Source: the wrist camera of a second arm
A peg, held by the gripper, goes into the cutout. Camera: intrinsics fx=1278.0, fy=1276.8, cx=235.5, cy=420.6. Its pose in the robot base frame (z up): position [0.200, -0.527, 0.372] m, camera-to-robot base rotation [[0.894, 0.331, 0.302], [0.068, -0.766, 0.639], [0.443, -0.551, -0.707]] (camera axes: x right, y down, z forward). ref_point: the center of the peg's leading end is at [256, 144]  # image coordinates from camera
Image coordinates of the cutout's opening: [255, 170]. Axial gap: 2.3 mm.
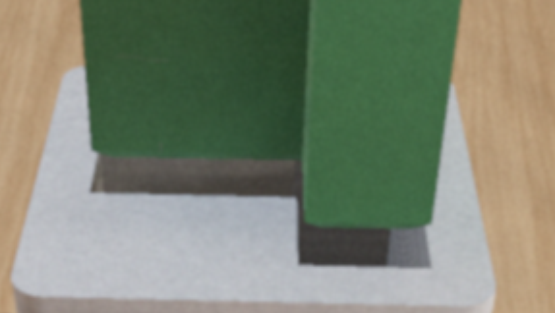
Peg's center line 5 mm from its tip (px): [257, 83]
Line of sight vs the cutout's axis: 59 deg
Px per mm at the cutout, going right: 13.1
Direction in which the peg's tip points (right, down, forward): [-0.01, 0.74, 0.68]
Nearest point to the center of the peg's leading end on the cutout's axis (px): [256, 144]
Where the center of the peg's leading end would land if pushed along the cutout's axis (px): [255, 170]
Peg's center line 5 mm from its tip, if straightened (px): [257, 83]
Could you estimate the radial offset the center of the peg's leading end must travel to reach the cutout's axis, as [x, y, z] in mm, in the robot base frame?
[0.0, 0.1, 0.0]
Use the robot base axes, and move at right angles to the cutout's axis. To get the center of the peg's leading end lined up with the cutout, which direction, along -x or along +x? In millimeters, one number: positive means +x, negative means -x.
0
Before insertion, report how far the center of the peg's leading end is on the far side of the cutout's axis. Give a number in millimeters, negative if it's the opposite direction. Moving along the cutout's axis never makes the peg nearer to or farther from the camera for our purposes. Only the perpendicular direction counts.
0
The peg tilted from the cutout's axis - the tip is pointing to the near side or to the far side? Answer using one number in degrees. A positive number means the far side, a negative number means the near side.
0
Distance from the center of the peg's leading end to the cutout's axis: 0 mm
